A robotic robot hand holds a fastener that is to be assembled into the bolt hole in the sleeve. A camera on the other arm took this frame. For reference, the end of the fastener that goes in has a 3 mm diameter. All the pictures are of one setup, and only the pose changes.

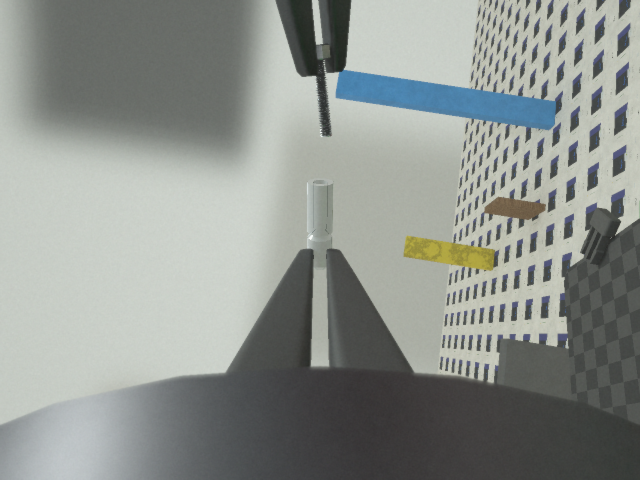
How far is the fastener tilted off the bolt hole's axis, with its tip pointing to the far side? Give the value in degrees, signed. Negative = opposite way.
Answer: -2
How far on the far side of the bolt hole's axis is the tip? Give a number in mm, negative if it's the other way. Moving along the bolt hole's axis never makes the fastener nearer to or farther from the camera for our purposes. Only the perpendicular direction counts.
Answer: 1.5
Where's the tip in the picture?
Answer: x=326, y=136

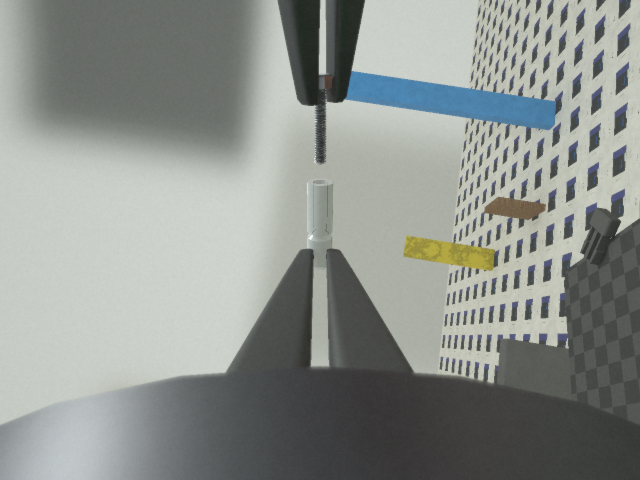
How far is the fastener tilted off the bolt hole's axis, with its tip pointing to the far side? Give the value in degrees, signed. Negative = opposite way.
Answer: 0
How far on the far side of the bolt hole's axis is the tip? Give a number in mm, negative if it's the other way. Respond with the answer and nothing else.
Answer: 0.0
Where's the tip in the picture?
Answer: x=320, y=162

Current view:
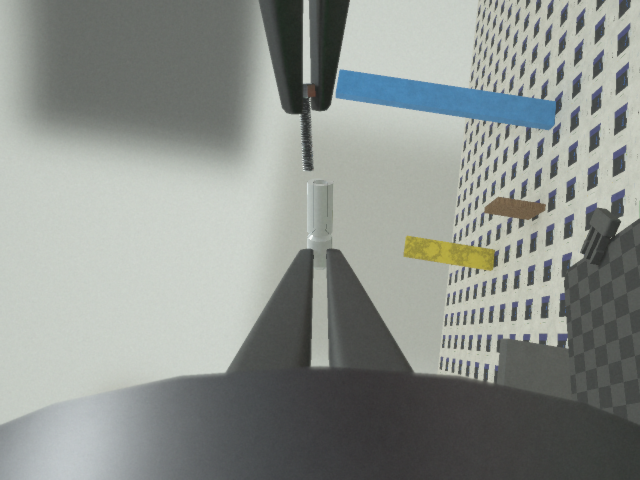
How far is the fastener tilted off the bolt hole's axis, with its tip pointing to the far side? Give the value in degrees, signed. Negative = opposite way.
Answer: -3
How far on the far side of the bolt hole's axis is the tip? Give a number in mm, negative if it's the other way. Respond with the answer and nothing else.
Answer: 1.3
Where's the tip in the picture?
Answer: x=308, y=170

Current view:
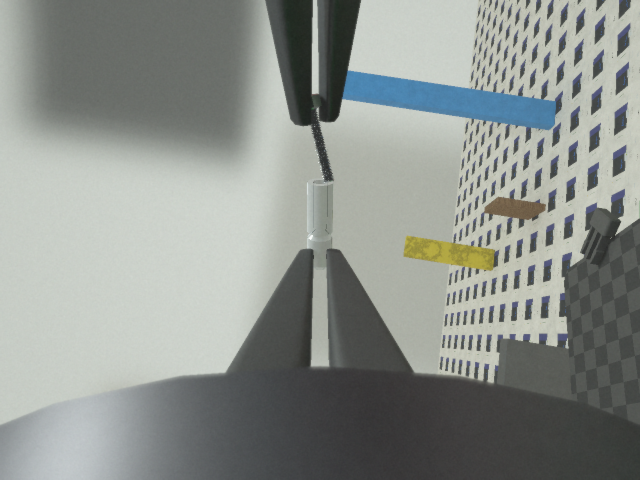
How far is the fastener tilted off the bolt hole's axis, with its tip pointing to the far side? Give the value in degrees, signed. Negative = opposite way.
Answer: -12
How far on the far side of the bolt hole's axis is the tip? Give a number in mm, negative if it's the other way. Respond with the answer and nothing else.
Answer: -2.7
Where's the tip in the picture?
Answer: x=329, y=181

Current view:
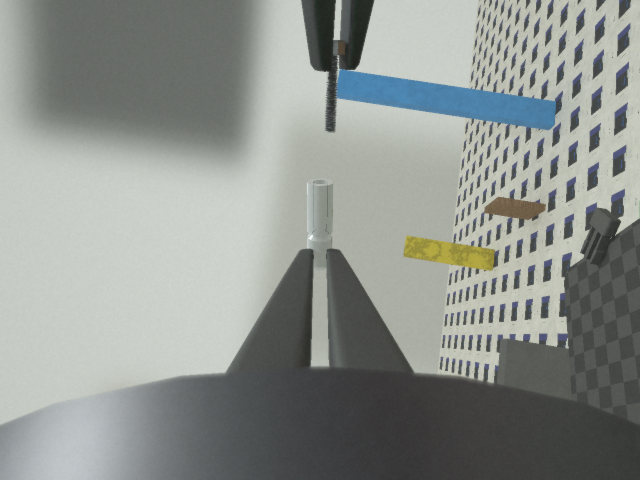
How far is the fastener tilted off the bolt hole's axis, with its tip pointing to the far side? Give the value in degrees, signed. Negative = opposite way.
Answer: -2
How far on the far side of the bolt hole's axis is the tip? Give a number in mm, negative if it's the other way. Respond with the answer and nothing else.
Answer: 2.7
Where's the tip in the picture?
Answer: x=329, y=131

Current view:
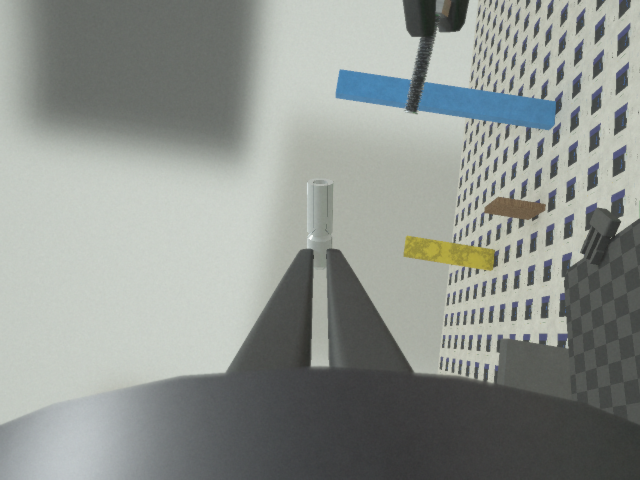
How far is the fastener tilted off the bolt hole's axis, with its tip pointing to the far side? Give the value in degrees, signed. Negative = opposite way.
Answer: -10
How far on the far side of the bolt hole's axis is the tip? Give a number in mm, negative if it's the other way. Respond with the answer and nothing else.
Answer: -19.1
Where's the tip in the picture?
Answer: x=410, y=113

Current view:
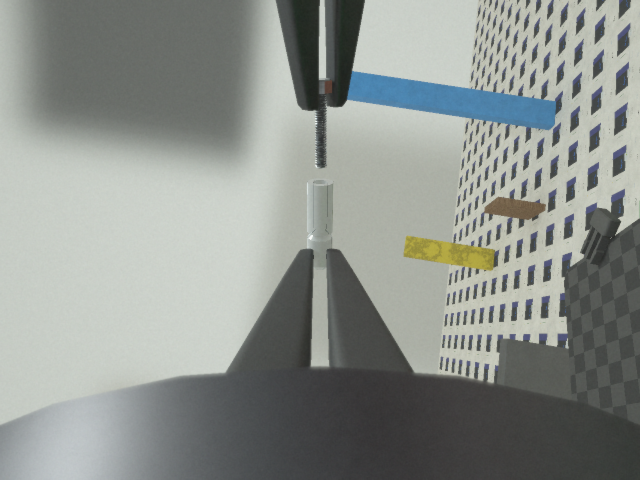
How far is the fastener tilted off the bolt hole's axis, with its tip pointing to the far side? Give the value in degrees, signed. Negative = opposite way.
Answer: 0
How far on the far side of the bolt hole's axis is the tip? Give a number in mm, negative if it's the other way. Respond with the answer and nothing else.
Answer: 0.2
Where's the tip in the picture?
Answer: x=321, y=166
